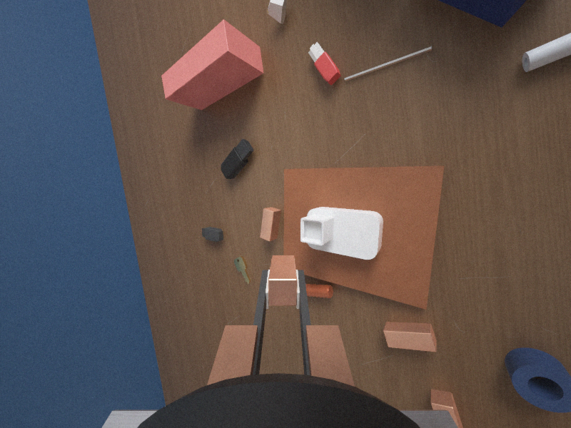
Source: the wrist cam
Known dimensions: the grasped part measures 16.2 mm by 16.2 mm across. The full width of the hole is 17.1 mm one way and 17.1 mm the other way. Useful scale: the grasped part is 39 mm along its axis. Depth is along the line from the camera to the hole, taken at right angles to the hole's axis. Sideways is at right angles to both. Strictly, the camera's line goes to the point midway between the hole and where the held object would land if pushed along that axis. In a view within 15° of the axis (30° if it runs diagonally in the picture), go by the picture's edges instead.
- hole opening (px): (311, 231)
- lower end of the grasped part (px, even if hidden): (283, 265)
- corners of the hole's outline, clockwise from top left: (303, 221), (320, 223), (319, 242), (302, 239)
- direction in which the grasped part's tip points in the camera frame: [0.00, -0.16, 0.99]
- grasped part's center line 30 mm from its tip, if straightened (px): (256, 281)
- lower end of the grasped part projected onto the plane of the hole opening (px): (311, 249)

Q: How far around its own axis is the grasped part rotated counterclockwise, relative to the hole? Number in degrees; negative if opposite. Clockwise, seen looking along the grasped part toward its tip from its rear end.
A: +0.4

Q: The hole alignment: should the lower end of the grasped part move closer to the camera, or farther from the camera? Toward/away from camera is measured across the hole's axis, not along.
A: closer

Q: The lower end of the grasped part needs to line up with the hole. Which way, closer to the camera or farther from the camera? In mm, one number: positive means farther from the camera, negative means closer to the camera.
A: -8.6

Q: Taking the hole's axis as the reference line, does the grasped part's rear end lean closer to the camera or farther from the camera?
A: closer

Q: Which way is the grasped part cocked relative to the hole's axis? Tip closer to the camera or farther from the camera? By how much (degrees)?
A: farther, 29.4 degrees

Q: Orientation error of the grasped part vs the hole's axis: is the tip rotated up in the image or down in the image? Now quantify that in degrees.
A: up, 17.5 degrees
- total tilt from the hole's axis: 33.8 degrees
